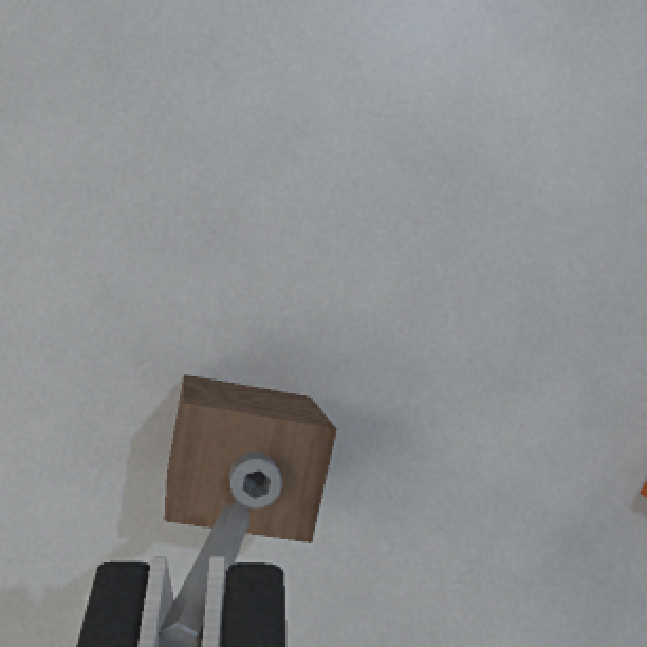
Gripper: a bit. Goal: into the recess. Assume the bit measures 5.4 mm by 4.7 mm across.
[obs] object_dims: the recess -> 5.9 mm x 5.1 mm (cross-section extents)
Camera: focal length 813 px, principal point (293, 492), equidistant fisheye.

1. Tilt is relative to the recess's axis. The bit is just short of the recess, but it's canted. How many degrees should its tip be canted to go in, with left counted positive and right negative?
+9°
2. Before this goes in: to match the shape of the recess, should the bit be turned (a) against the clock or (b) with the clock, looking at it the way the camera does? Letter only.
b
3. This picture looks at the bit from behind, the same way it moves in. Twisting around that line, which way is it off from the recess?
Counterclockwise.
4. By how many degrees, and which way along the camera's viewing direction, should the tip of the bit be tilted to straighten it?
6° toward the camera
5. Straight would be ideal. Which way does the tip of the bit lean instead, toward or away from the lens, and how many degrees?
Away from the lens, 6°
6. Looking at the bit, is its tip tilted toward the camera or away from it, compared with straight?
away
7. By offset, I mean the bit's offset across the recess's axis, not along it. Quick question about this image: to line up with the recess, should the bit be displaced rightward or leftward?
It should be displaced rightward.
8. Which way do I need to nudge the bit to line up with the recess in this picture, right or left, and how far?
Right, 5.0 mm
